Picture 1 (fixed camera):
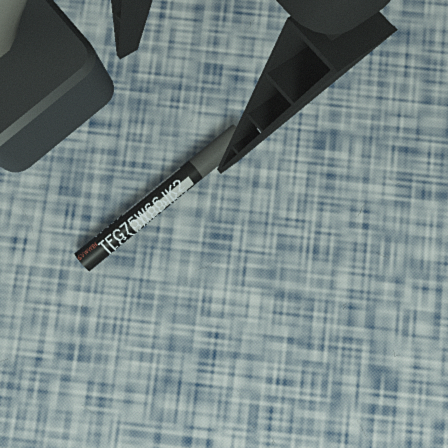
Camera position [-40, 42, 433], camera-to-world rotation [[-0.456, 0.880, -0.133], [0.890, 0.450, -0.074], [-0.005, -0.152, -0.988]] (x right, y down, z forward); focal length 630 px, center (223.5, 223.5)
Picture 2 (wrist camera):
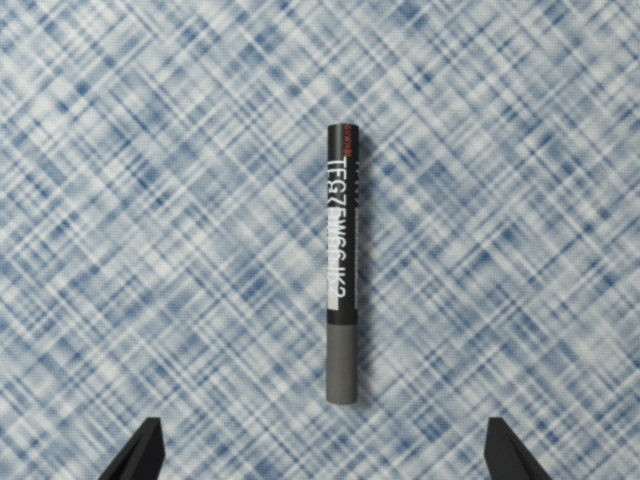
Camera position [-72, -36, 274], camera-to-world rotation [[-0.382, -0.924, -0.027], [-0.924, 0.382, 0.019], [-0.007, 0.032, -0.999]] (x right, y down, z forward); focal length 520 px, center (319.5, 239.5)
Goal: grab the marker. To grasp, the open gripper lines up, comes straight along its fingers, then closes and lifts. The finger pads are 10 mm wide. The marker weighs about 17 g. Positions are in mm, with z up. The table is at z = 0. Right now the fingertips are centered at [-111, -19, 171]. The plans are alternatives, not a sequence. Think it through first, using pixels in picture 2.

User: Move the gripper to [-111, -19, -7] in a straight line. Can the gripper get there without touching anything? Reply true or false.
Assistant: Path of the gripper's tip: [324, 436] to [323, 302]
Height above the table: 171 mm to -7 mm
After 170 mm, a finger hits the table at [262, 312].
Answer: false

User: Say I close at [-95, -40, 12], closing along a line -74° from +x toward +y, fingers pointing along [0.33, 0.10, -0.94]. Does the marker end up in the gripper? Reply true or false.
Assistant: Open fingertips: [298, 303] and [399, 222]
Their height above the table: 12 mm
Way in: clear.
The fingers overlap it by 6 mm from their tips.
They meet a corner or a slope.
That's too steep for friction to hold.
Answer: false
